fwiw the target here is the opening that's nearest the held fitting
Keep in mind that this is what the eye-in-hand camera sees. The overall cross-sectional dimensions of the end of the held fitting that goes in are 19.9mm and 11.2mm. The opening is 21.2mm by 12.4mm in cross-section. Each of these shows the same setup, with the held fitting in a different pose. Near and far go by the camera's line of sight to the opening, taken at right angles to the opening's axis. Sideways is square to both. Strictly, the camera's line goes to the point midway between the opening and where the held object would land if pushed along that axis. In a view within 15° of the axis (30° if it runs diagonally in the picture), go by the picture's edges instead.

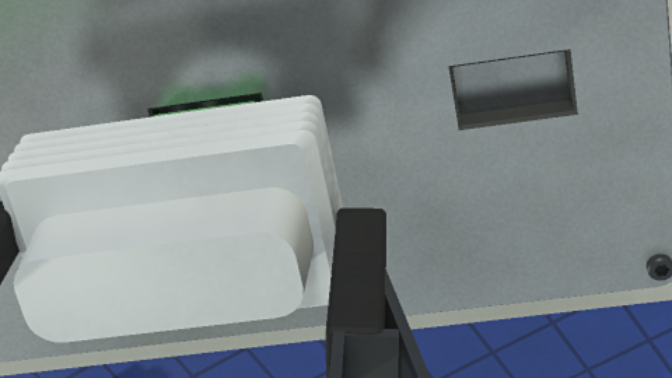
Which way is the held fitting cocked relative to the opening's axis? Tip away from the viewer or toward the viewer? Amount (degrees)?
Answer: 0°
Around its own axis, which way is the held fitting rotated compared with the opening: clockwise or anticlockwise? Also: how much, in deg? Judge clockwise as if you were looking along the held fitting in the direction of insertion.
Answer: 0°
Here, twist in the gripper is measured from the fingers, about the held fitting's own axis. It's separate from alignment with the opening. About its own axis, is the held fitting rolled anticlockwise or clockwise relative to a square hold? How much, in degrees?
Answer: Anticlockwise, 10°

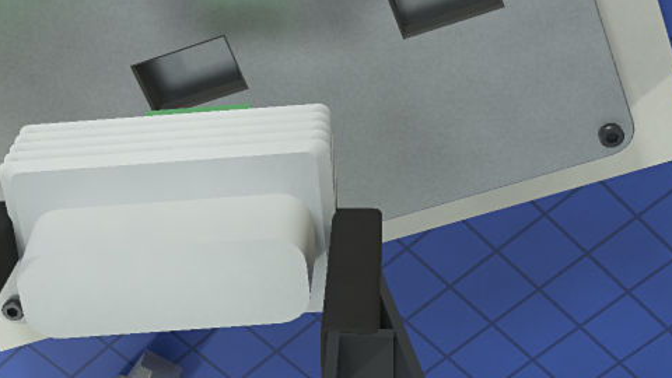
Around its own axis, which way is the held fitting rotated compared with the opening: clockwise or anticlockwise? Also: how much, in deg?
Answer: Clockwise, 16°
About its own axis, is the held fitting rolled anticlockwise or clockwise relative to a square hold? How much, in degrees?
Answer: Anticlockwise, 4°

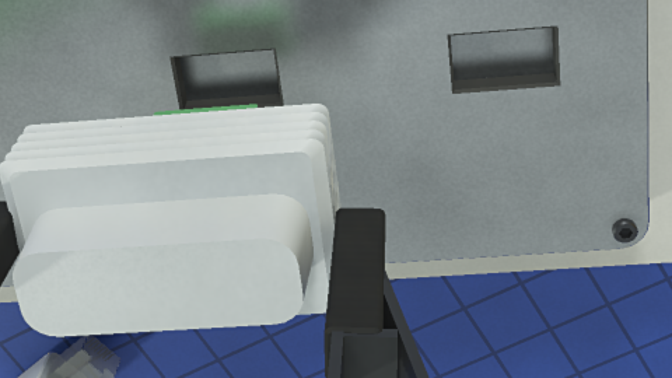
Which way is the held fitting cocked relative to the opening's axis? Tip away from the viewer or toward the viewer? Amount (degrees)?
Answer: 0°
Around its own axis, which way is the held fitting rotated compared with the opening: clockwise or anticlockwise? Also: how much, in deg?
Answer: 0°
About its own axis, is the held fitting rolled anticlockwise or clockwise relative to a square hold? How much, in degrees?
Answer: Anticlockwise, 6°

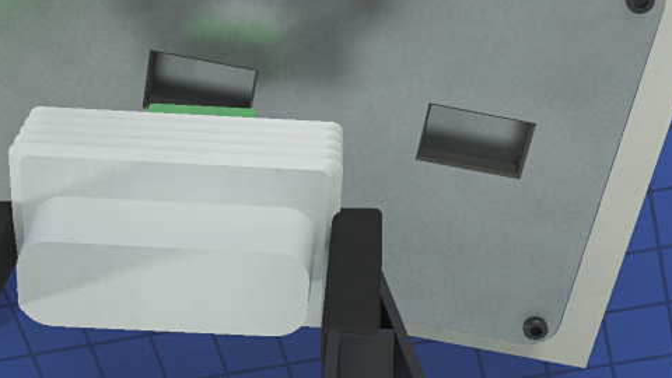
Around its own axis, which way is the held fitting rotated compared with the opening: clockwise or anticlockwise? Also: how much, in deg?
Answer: Anticlockwise, 7°
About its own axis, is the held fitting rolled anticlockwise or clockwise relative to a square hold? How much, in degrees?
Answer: Clockwise, 4°

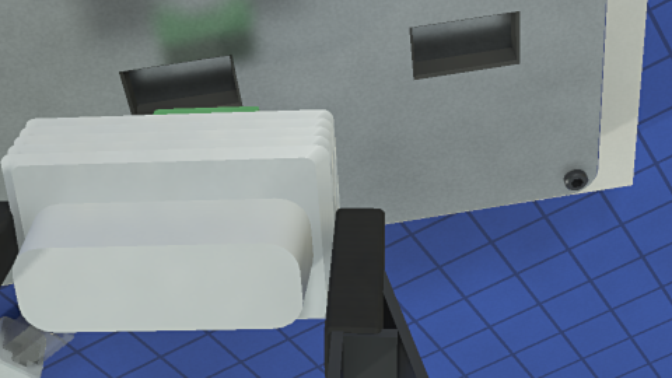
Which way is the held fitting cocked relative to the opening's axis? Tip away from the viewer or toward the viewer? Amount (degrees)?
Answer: Away, 12°
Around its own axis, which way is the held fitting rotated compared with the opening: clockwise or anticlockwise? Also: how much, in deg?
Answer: Clockwise, 3°
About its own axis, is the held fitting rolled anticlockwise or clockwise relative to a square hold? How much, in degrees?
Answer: Anticlockwise, 3°

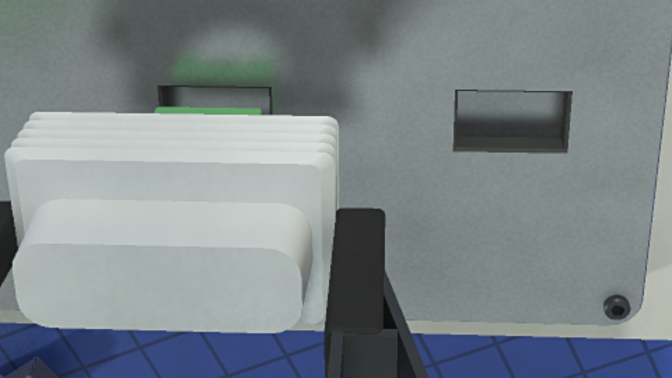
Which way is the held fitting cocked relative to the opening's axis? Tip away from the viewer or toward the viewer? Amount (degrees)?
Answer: 0°
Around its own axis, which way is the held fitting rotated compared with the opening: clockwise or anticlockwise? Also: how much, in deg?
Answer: 0°
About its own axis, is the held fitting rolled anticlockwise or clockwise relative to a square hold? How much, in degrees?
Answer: 0°

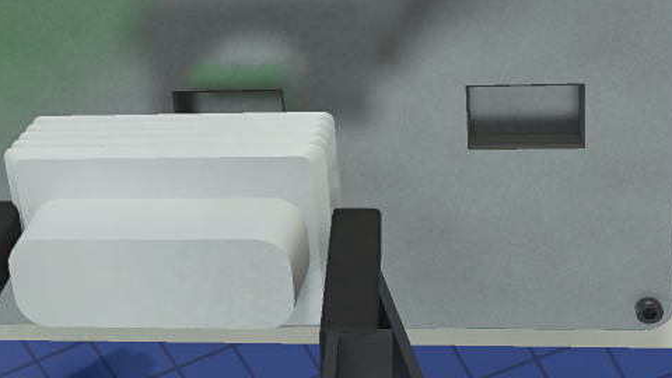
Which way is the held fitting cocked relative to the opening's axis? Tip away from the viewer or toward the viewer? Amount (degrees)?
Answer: 0°
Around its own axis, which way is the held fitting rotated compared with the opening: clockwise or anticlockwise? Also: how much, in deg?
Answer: 0°
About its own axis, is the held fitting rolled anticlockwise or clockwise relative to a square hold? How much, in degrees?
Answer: Anticlockwise, 4°

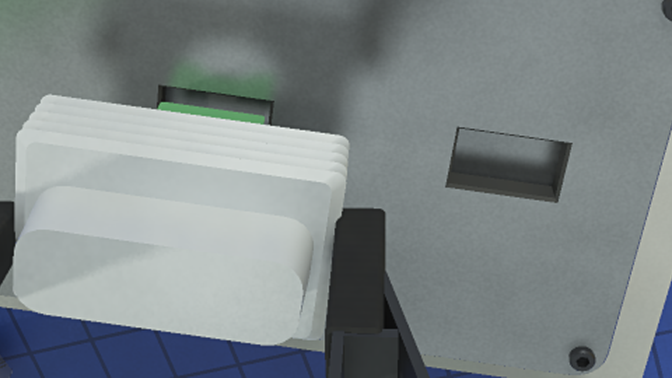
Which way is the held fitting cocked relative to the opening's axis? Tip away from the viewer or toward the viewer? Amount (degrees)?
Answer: 0°
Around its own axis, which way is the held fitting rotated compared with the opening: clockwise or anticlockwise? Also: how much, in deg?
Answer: 0°
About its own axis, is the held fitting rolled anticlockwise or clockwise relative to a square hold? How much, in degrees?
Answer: Clockwise, 8°
